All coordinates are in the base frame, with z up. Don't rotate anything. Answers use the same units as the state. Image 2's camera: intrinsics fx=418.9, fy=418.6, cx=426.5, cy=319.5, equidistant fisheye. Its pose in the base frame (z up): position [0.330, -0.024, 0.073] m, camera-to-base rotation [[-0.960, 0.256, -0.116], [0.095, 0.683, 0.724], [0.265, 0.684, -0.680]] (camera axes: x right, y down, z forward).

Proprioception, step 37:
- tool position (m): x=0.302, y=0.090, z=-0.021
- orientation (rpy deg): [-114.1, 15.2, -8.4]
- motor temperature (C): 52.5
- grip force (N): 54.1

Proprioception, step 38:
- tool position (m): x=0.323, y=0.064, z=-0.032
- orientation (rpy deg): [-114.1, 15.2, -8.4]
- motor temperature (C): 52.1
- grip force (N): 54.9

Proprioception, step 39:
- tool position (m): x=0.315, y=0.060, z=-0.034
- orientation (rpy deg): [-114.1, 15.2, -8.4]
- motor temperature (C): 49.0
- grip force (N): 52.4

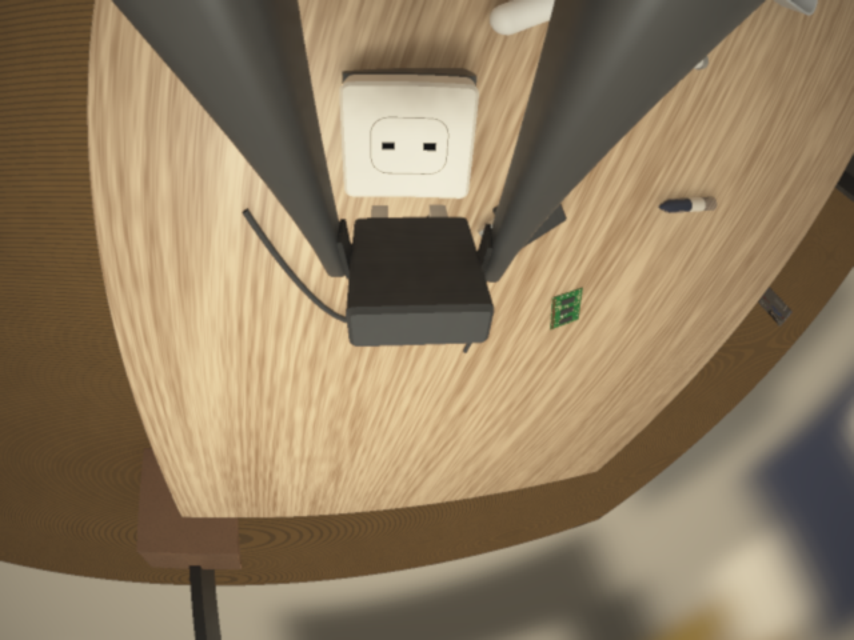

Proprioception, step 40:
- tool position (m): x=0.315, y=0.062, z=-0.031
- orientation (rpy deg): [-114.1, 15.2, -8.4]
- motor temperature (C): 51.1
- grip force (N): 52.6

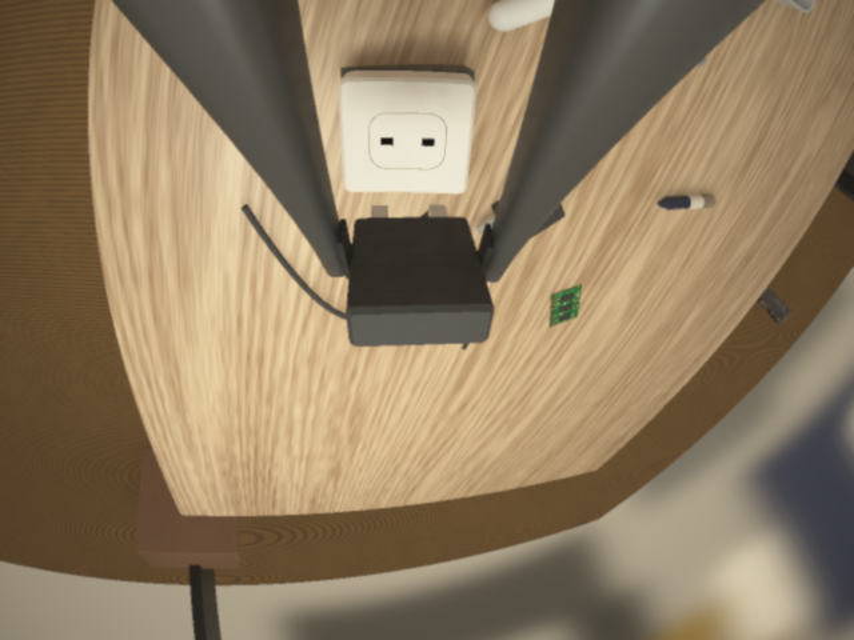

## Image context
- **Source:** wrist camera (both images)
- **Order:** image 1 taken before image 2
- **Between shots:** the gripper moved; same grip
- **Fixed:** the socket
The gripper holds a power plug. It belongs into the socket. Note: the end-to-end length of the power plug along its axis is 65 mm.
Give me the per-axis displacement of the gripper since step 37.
x=0.013, y=-0.028, z=-0.010

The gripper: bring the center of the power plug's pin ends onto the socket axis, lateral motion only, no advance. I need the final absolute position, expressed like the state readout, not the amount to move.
x=0.316, y=0.061, z=-0.031
